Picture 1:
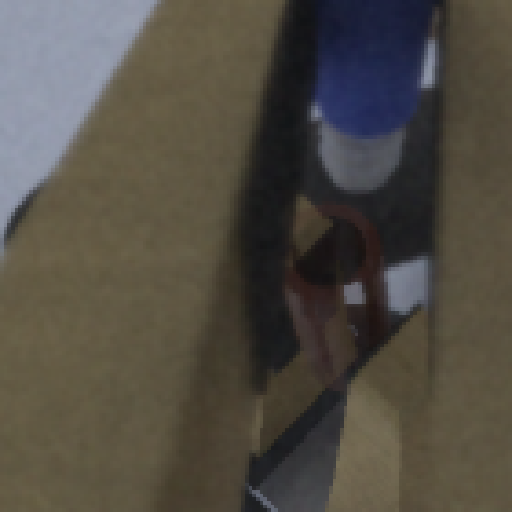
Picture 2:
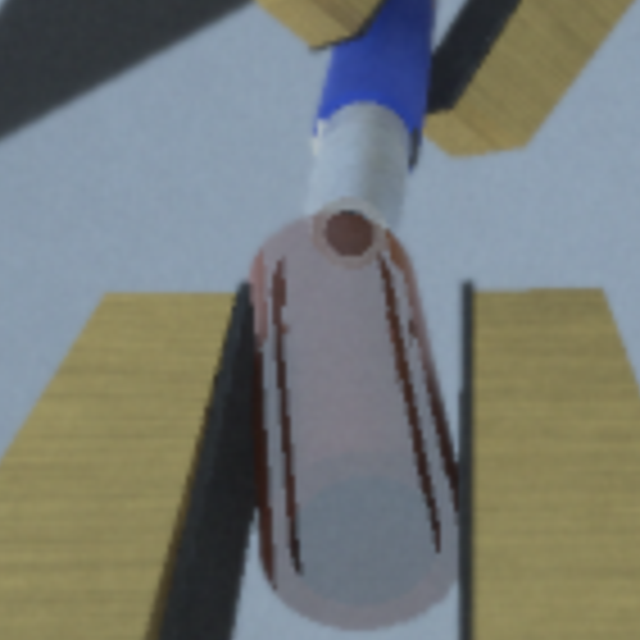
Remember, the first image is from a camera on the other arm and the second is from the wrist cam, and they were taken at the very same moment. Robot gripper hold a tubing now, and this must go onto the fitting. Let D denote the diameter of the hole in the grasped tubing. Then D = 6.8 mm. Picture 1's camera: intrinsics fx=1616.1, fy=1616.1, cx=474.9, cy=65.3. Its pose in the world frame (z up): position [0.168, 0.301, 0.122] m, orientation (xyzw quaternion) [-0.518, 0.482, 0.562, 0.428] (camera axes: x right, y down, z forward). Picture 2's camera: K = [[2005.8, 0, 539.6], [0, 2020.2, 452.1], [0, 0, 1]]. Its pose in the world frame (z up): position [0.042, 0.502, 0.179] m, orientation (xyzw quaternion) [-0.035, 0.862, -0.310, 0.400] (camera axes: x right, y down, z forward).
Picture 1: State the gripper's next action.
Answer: Swing the tubing's tail end 6° left and 5° to the far side, pivoting on its leading end. Move the tubing 2.0 mm right and 2.9 mm to the far side. Then guide it straight on.
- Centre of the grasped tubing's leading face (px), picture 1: (328,251)
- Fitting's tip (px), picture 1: (359,163)
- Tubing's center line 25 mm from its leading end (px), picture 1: (348,342)
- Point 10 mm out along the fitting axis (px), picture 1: (355,202)
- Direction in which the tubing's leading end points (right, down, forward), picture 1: [0.00, -0.48, -0.88]
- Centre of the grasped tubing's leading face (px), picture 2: (332,289)
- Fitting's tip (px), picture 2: (349,233)
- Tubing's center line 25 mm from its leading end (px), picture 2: (362,521)
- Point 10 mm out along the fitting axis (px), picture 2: (337,301)
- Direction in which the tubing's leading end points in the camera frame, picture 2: [-0.15, -0.49, 0.86]
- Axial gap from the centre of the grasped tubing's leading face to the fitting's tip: 15.7 mm
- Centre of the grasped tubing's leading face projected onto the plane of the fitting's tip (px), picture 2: (352,182)
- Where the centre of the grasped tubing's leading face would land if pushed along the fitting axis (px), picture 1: (331,195)
